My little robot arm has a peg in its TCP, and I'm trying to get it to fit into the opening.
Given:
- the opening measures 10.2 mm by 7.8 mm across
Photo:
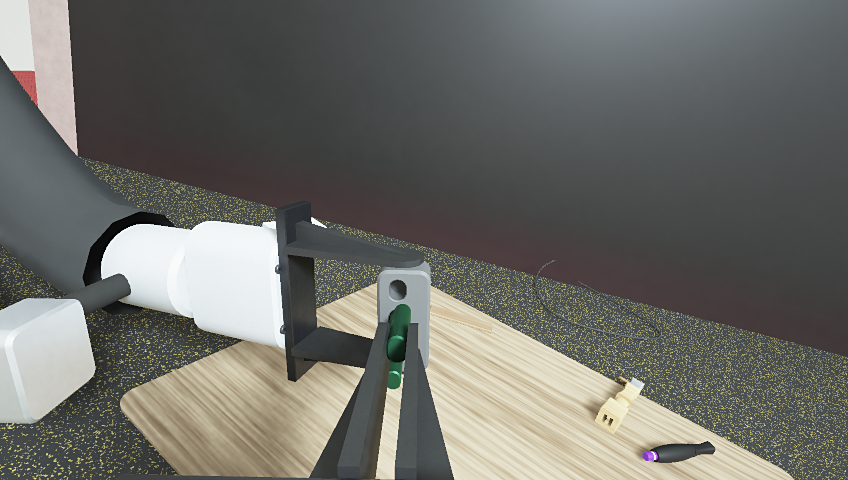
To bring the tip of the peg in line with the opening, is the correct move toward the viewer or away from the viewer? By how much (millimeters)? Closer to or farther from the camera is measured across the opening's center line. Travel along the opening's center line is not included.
away, 3.0 mm
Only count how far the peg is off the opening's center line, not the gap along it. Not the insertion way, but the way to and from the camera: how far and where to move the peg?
3.0 mm farther from the camera
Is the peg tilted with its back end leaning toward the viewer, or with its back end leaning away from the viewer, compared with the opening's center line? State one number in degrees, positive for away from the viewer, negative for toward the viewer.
-9
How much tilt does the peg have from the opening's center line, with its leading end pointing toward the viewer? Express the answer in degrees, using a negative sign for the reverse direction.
-9
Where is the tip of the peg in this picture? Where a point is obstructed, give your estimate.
[402, 314]
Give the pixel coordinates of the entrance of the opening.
[397, 290]
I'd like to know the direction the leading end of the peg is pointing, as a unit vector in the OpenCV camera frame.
[0.00, -0.13, 0.99]
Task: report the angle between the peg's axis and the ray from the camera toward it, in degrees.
18°
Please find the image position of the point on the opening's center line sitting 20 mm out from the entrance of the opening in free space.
[394, 309]
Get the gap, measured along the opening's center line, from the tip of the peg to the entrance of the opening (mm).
29.1 mm
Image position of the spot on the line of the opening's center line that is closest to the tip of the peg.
[392, 320]
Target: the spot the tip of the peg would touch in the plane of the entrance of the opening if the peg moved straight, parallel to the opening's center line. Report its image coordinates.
[406, 285]
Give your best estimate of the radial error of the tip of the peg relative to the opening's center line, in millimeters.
4.7 mm
